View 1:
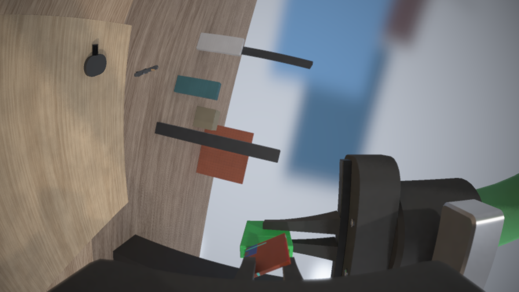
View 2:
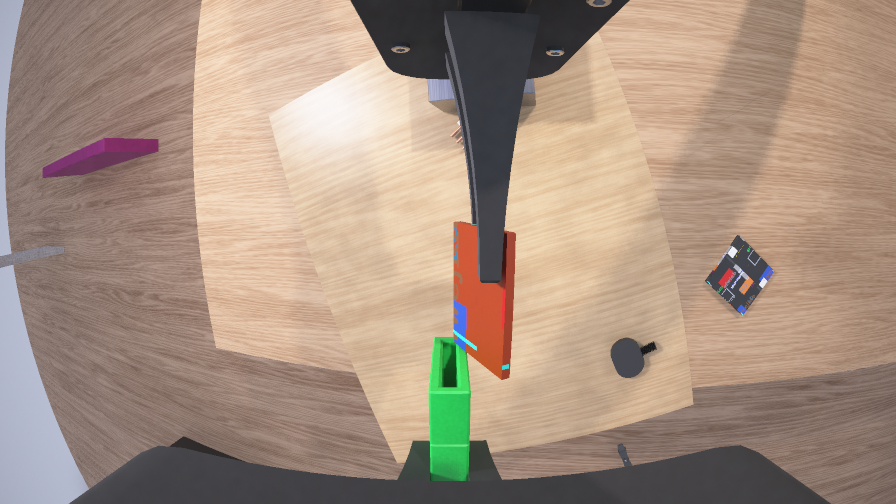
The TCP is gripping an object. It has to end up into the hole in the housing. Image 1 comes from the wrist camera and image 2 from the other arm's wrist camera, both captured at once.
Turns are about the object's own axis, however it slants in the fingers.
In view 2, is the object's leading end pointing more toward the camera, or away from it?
away

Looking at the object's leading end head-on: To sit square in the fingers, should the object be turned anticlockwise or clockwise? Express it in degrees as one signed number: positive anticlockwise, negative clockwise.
25
